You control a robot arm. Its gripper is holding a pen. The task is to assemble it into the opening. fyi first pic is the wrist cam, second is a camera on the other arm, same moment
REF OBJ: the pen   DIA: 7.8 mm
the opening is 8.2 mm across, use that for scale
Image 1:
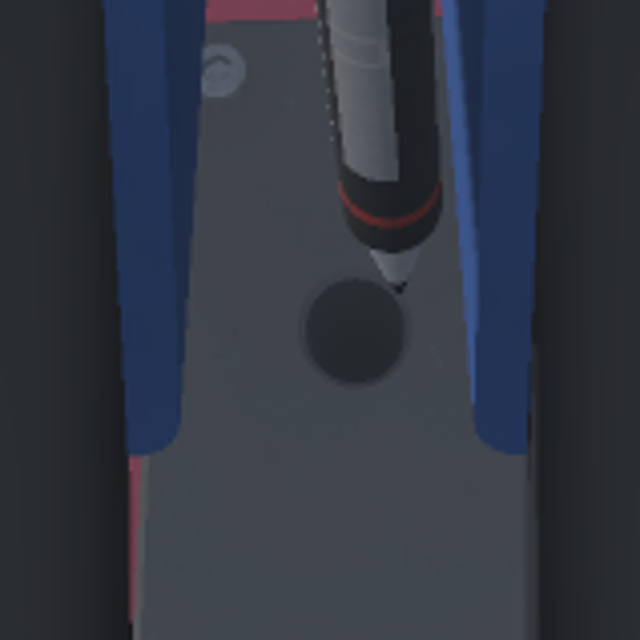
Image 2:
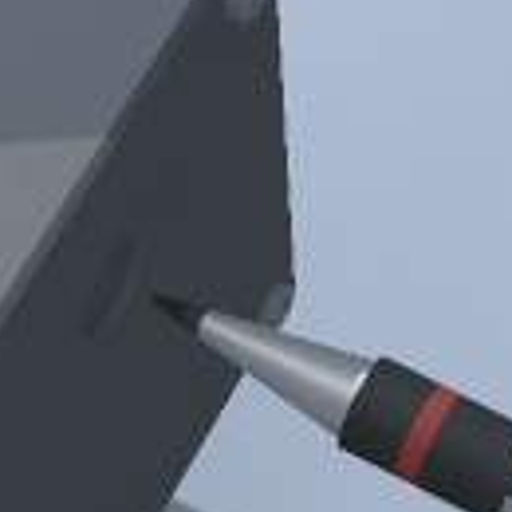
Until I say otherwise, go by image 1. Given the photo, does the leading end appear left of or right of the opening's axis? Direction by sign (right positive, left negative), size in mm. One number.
+4

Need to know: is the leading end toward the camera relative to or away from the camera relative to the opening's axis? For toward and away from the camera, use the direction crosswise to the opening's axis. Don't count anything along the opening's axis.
away
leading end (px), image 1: (399, 289)
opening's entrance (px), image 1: (355, 327)
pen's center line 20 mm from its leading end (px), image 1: (390, 192)
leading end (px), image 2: (153, 298)
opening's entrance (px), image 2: (113, 290)
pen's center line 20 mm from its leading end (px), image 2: (381, 412)
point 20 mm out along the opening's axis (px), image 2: (348, 402)
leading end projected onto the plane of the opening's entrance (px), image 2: (132, 287)
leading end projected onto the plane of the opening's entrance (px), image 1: (399, 298)

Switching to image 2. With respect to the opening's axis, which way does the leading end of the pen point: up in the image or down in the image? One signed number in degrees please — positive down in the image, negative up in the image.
-1

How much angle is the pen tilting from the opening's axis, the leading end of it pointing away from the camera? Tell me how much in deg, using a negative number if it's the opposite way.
0
